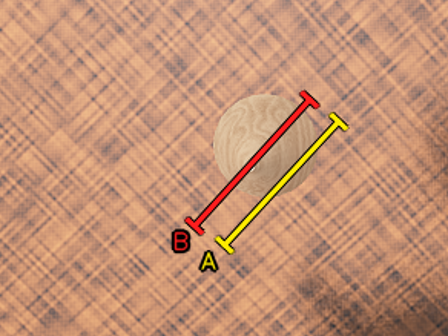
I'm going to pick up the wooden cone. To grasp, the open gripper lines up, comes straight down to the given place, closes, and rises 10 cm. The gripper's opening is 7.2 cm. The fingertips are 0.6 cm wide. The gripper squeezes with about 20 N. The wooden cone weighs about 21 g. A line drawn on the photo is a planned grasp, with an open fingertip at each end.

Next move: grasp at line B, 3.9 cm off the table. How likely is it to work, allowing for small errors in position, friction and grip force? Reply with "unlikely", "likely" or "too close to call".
likely
